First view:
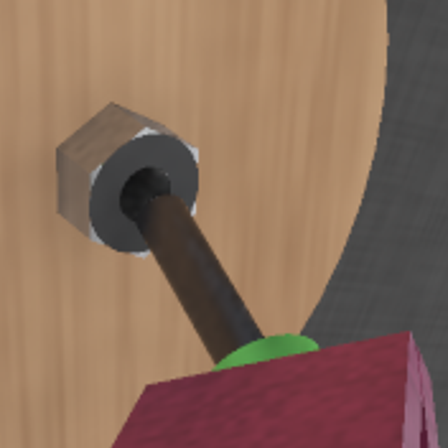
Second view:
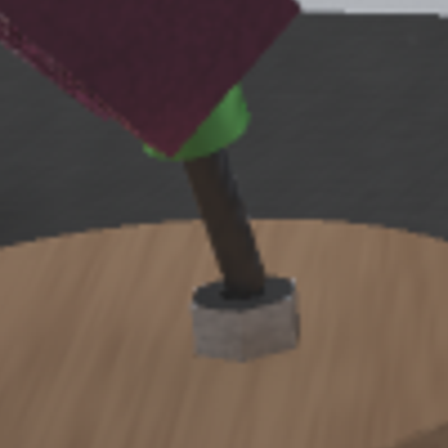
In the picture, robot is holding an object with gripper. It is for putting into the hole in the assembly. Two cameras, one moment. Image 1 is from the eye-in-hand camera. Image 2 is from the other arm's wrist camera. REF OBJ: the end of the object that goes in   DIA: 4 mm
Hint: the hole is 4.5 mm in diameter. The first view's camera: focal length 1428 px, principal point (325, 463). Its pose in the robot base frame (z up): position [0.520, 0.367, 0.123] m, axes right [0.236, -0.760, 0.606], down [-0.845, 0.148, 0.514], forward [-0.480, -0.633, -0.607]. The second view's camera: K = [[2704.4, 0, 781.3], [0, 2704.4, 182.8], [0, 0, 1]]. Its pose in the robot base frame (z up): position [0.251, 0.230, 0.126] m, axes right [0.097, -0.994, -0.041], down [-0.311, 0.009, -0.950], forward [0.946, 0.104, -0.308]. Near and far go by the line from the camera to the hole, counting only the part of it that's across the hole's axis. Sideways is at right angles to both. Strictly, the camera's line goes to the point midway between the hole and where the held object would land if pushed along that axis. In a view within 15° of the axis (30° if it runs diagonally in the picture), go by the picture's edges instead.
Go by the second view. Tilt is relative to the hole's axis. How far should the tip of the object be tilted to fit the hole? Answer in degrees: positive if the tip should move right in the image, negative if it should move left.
-9.9°
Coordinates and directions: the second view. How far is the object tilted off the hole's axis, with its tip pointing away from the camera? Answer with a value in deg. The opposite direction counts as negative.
15.2
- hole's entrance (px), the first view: (145, 194)
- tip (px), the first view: (157, 209)
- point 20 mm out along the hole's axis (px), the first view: (304, 315)
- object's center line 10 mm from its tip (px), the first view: (211, 302)
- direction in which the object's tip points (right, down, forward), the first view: [-0.44, -0.75, 0.49]
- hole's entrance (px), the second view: (243, 292)
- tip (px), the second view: (247, 287)
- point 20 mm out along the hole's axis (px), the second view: (221, 88)
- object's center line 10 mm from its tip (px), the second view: (219, 200)
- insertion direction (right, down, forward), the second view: [0.04, 0.95, 0.31]
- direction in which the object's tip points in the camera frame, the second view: [0.15, 0.81, 0.57]
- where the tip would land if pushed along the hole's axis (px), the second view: (248, 295)
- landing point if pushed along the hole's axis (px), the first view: (151, 204)
